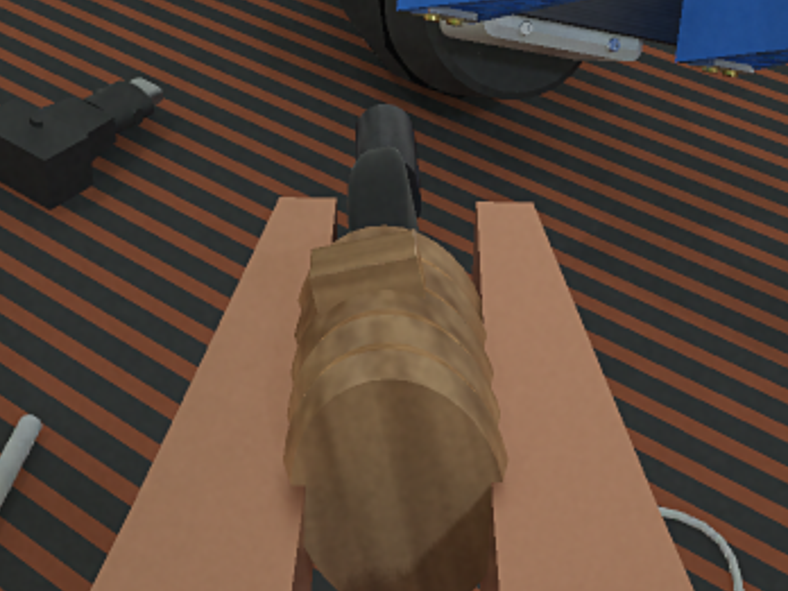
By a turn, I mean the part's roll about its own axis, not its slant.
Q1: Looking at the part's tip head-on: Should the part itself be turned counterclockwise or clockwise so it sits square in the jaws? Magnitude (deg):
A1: counterclockwise, 12.4 deg
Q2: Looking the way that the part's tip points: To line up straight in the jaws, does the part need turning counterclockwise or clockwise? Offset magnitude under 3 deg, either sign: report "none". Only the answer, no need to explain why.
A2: clockwise
